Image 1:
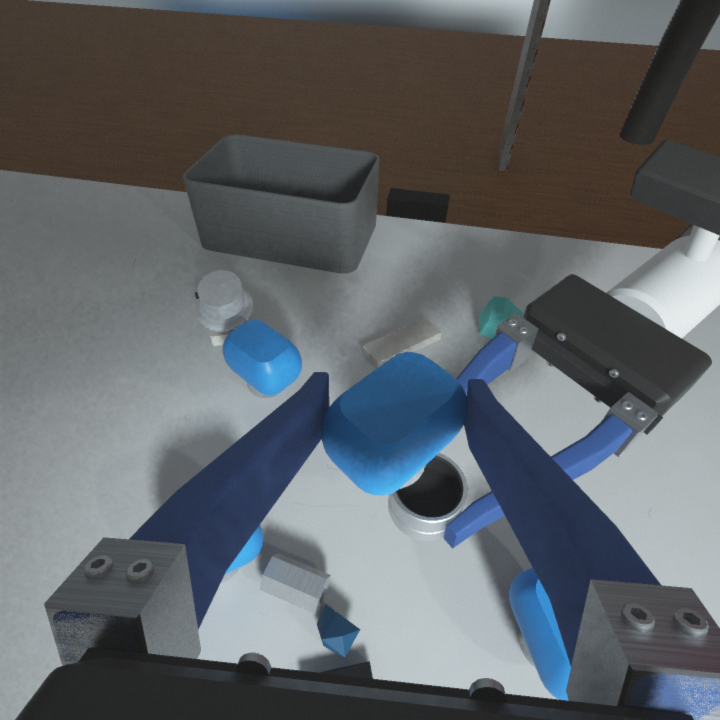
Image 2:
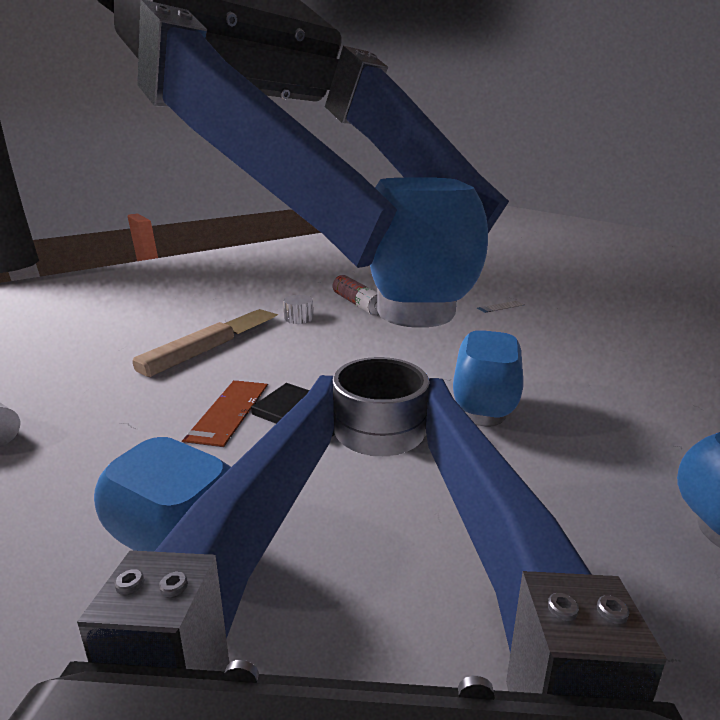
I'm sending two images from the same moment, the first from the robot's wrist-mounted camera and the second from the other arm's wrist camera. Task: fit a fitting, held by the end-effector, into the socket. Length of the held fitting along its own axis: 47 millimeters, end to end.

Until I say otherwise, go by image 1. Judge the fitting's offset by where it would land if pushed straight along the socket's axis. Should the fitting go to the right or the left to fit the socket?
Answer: It should go to the right.
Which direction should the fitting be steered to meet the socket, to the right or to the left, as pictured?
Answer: It should be steered to the right.
